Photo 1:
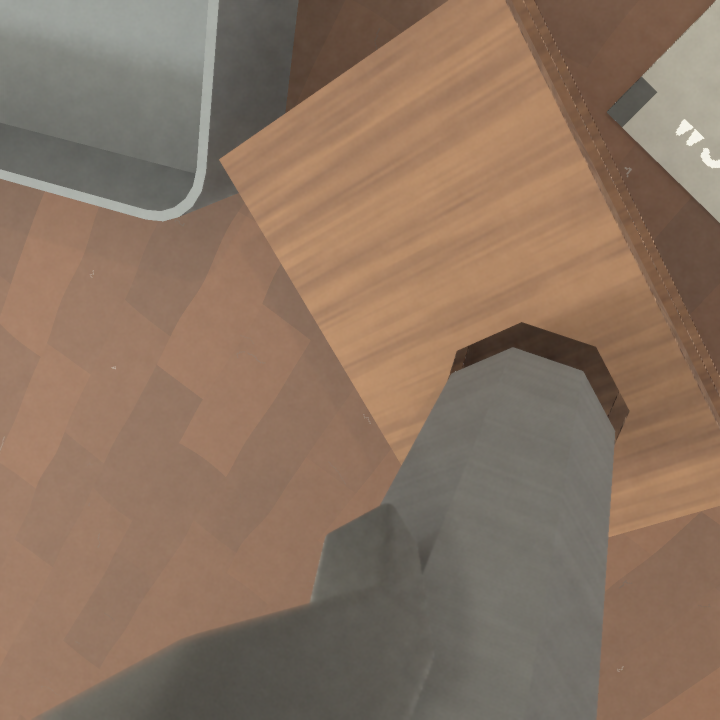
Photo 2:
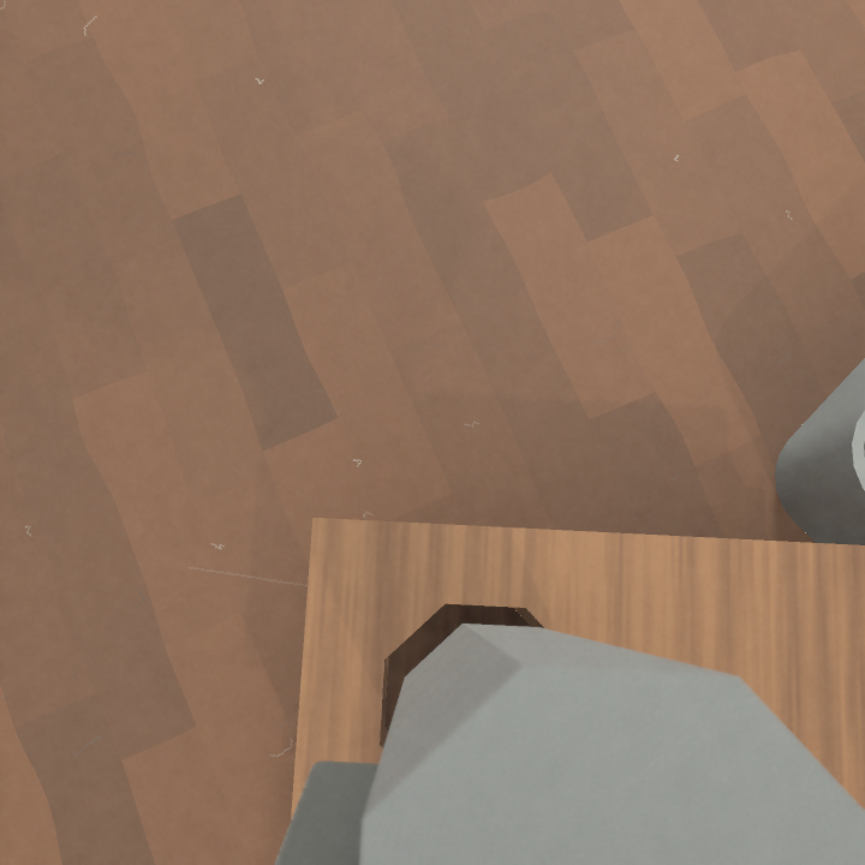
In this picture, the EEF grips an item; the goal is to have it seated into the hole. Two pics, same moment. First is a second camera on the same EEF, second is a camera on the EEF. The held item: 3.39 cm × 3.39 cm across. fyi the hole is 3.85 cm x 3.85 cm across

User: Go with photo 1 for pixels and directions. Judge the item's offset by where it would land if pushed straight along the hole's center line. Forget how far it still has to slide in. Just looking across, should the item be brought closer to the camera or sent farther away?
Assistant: farther away
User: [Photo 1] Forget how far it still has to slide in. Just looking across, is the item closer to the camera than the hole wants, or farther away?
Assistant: closer
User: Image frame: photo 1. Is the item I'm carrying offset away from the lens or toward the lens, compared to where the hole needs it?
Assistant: It's offset toward the lens.
